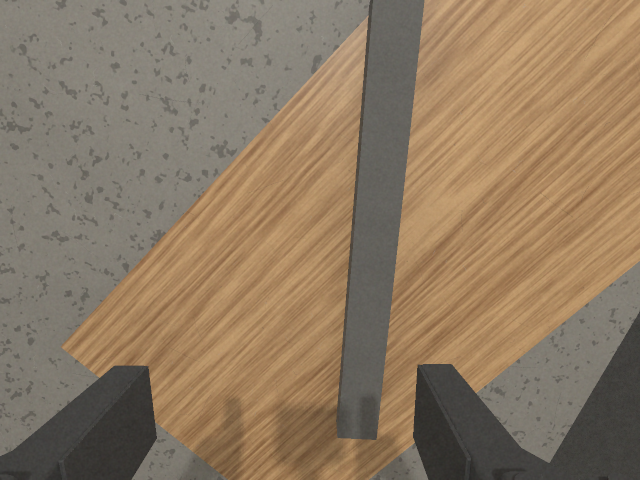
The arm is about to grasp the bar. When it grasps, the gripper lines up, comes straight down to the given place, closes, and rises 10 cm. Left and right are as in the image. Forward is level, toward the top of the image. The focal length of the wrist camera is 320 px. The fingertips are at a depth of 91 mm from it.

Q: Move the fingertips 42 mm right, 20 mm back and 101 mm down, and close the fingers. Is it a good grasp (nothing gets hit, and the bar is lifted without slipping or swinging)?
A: No

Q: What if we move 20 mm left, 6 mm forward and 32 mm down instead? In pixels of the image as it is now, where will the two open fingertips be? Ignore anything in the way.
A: [140, 328] and [336, 327]

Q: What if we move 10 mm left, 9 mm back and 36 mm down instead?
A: [177, 360] and [362, 359]
